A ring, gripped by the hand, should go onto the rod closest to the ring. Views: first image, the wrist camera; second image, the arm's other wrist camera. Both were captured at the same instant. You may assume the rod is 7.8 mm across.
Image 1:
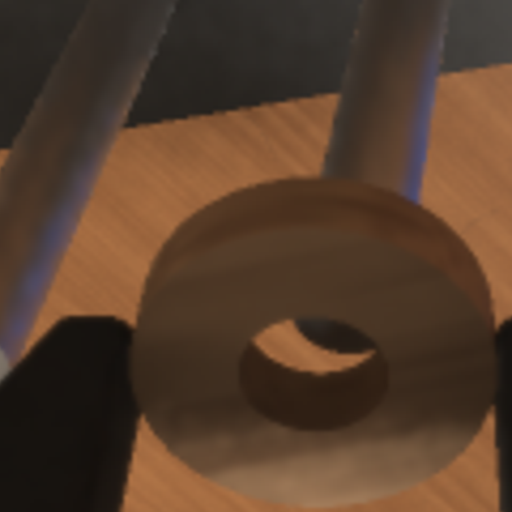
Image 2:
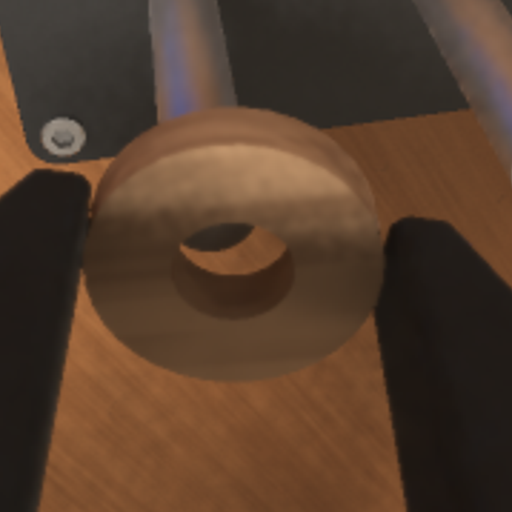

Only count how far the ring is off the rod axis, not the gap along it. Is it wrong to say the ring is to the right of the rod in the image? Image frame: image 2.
No
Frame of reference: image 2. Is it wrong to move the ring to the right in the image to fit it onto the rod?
Yes
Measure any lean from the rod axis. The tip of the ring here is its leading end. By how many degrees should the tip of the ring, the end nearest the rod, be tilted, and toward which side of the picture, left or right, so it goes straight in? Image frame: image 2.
5° to the left
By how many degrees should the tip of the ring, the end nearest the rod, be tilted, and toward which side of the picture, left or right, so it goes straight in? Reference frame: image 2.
5° to the left
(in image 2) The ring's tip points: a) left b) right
b
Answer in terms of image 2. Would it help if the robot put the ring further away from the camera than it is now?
No
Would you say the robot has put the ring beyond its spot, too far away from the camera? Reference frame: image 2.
Yes
